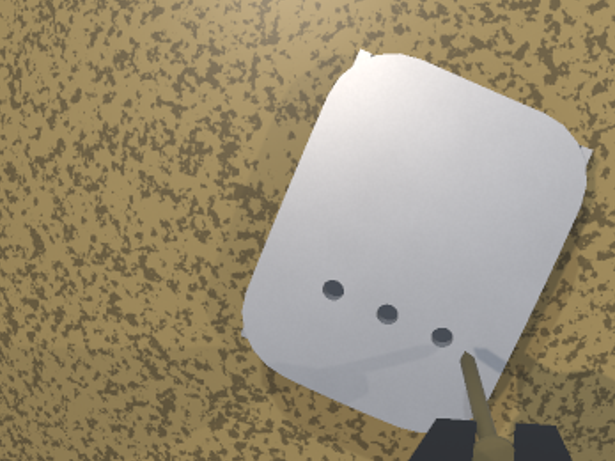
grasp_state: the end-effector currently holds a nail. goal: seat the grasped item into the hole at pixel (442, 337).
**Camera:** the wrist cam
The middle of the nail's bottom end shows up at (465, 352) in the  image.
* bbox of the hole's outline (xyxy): [431, 327, 453, 347]
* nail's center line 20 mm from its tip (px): (475, 390)
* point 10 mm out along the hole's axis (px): (440, 352)
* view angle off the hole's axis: 21°
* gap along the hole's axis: 7.2 mm
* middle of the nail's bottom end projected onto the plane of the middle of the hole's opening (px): (465, 341)
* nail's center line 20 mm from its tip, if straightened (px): (465, 387)
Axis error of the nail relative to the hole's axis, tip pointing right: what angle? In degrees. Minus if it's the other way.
-6
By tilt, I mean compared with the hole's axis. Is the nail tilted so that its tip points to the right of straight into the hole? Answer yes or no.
no
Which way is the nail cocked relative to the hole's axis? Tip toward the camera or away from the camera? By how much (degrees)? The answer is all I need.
2° toward
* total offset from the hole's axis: 5.7 mm
